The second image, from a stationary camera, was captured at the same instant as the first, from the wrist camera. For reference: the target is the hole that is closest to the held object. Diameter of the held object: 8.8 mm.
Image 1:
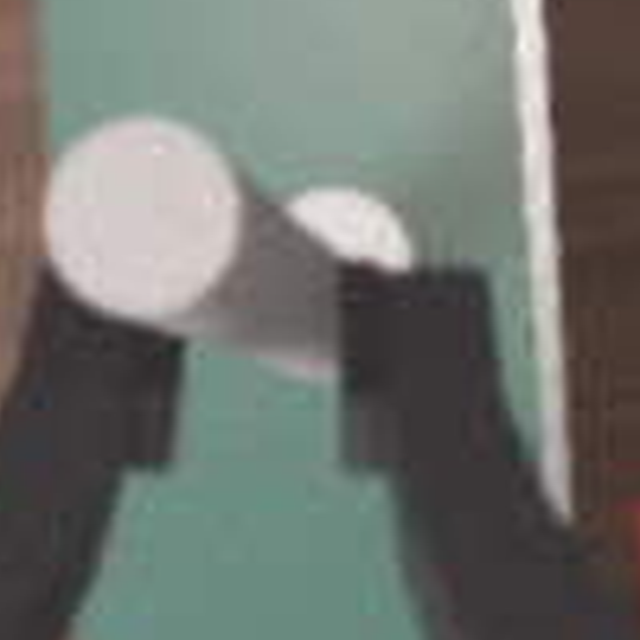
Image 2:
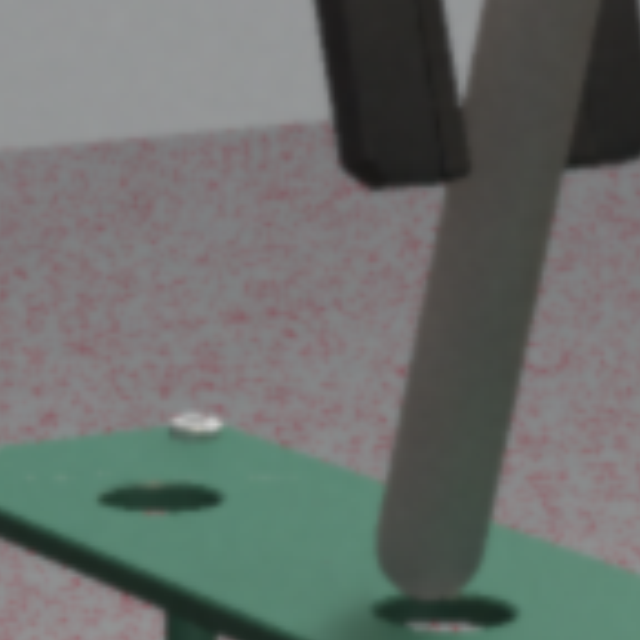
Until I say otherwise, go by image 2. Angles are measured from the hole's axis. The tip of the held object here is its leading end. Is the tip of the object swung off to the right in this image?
No.
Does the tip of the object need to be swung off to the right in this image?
Yes.
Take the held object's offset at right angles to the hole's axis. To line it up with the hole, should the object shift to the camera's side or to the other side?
the camera's side
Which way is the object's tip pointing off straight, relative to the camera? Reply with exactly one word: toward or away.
away
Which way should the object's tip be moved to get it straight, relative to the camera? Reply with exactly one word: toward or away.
toward
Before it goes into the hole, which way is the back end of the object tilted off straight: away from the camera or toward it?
The back end is tilted 6.9° toward the camera.
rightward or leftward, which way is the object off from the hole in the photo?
leftward
